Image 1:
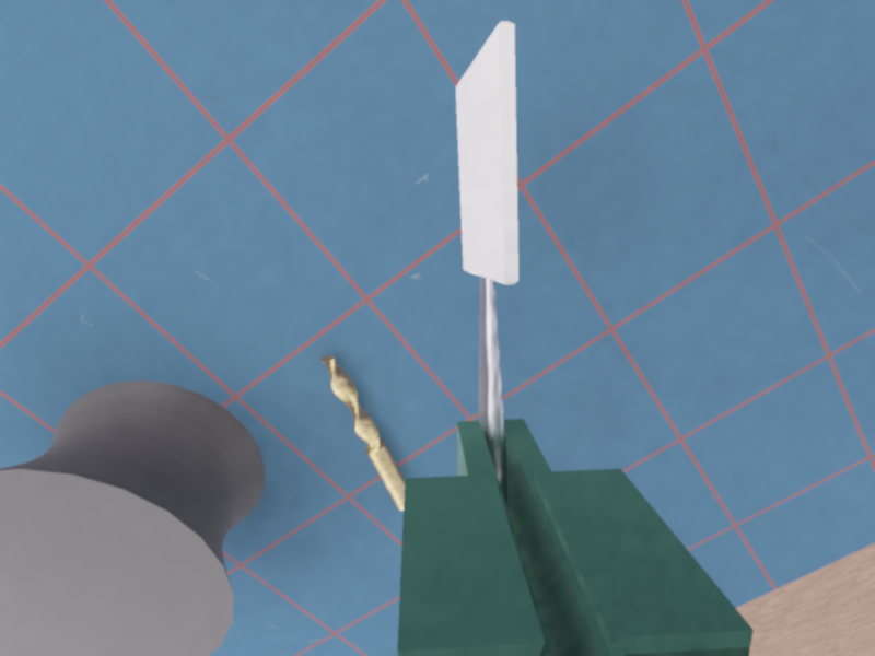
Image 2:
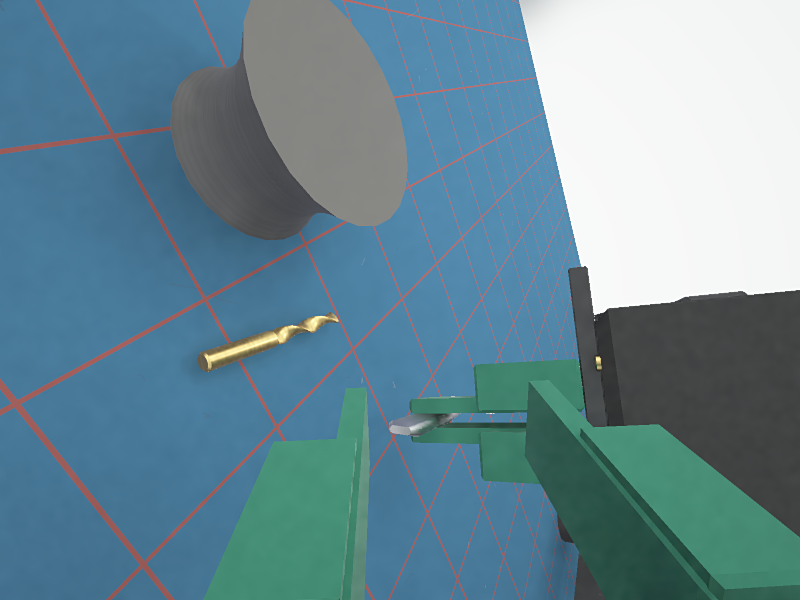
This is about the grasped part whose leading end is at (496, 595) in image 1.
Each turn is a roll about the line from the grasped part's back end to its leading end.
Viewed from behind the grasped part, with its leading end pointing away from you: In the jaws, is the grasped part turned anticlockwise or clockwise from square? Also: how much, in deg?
7.4° anticlockwise
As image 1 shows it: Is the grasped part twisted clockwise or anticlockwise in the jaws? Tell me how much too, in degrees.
7.4° anticlockwise
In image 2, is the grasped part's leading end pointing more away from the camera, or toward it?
toward
